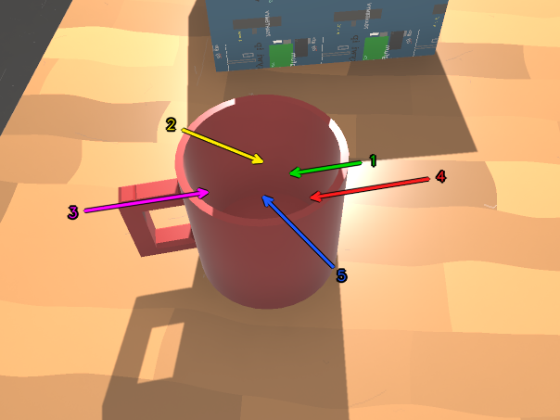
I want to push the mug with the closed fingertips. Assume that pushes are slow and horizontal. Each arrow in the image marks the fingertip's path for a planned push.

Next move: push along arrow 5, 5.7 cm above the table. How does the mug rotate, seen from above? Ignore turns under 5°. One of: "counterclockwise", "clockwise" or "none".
none
